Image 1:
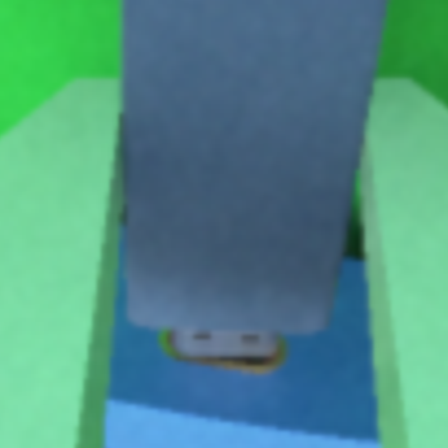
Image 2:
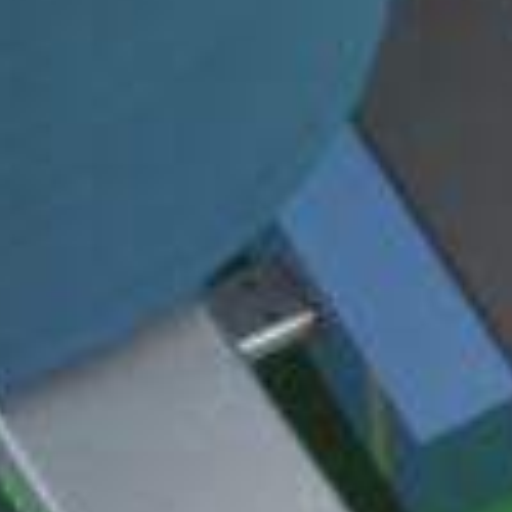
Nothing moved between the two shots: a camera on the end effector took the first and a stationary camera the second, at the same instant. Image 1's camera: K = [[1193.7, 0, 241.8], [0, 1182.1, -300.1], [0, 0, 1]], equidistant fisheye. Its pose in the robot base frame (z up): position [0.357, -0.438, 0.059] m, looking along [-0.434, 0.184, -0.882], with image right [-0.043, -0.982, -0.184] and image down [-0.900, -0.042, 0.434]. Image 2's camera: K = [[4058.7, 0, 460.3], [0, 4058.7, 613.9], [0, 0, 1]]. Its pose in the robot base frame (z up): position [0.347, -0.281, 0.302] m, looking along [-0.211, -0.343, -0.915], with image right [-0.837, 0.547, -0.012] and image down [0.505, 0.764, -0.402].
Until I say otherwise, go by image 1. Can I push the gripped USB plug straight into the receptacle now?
No. Swing the gripped USB plug's tail end 2° to the left, pivoting on its leading end. Turn it 11° clockwise, as seen from its tail end. Then guide it straight in.

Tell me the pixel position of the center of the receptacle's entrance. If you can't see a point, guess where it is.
(223, 344)

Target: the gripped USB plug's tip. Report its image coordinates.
(225, 345)

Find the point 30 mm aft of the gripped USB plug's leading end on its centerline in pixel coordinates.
(244, 95)

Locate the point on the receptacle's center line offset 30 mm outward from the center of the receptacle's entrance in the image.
(224, 92)

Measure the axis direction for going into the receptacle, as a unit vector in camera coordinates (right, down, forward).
[-0.01, 0.90, 0.44]

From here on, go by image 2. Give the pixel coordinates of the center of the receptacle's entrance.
(302, 295)

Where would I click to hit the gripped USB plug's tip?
(298, 293)

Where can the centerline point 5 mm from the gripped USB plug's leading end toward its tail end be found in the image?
(244, 318)

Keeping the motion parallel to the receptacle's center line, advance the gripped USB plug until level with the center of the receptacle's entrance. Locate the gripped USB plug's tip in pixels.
(301, 292)

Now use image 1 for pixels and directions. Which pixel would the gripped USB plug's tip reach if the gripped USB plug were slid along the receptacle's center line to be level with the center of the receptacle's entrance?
(225, 347)
